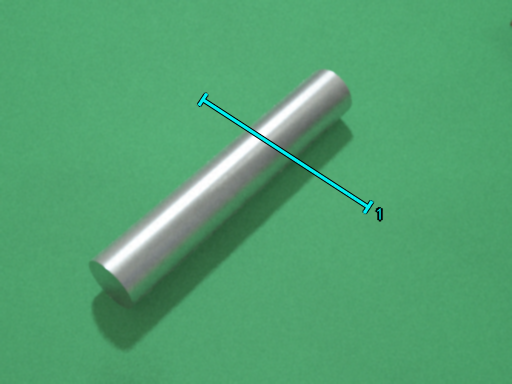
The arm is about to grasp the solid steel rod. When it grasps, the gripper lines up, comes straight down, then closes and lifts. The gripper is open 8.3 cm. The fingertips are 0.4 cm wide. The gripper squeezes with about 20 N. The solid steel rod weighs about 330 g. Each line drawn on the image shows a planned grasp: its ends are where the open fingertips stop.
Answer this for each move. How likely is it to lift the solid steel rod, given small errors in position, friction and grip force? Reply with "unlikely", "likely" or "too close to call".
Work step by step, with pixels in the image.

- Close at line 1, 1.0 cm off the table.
Open fingertips: (202, 99) and (368, 207)
Way in: clear.
The fingers overlap it by 1.1 cm from their tips.
Width at the pads: 2.0 cm
Once gripped, the pads press on it head-on.
Weight: about 330 g
Center of mass: (231, 178), 2.4 cm horizontally from the middle of where it's gripped
The pads can hold that.
Answer: likely
